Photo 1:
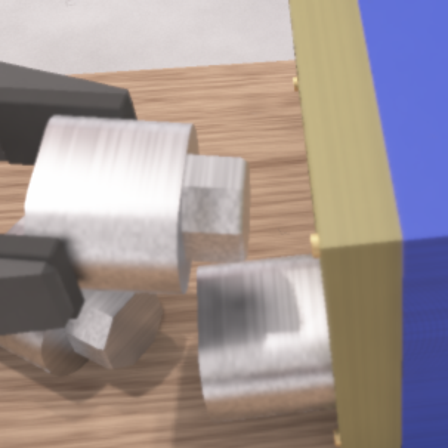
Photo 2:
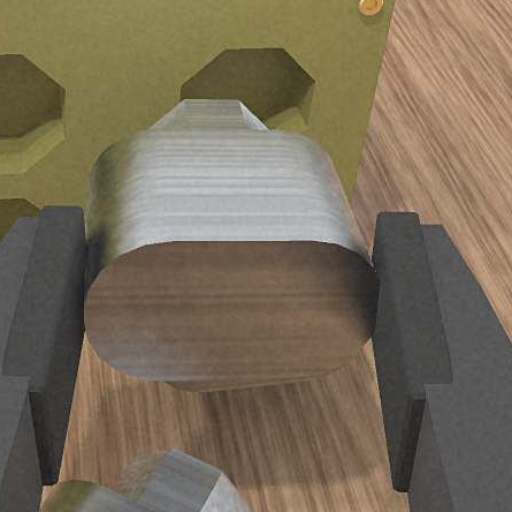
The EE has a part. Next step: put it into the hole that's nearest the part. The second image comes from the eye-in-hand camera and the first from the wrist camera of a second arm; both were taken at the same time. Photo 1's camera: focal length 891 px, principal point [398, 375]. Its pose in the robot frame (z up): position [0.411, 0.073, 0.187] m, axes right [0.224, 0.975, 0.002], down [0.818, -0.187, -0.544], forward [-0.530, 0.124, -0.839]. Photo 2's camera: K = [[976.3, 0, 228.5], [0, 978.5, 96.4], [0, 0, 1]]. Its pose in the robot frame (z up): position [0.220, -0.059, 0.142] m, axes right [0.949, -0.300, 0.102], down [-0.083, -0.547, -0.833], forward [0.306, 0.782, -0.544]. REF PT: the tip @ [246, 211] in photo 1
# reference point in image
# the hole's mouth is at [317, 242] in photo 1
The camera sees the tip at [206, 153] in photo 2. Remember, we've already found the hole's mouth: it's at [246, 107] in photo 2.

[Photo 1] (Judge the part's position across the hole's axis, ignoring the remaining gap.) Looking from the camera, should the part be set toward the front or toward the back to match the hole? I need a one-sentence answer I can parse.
It should be set toward the front.
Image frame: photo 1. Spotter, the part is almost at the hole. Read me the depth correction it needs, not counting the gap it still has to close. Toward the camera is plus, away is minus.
+6.9 mm
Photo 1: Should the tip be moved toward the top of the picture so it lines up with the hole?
No
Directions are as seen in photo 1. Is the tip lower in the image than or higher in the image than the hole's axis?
Higher
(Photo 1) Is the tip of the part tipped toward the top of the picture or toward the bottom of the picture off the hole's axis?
Down
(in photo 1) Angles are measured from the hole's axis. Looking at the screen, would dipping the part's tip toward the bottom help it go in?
No
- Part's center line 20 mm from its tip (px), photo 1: [155, 206]
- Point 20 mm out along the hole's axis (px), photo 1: [226, 252]
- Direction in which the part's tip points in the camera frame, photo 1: [0.99, 0.03, 0.10]
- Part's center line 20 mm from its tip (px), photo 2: [218, 219]
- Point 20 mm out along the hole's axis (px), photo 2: [272, 171]
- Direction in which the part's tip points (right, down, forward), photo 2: [-0.11, -0.47, 0.88]
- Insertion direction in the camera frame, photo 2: [-0.22, -0.55, 0.81]
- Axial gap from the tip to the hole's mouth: 14.9 mm
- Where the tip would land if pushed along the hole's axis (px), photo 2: [190, 106]
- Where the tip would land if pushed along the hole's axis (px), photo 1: [313, 204]
